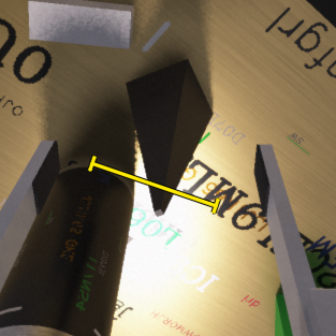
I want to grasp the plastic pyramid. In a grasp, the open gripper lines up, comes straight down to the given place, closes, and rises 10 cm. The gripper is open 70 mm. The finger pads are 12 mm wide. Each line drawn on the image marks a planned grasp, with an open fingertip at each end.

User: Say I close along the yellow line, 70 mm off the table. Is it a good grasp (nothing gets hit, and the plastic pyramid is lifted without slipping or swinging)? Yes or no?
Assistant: No
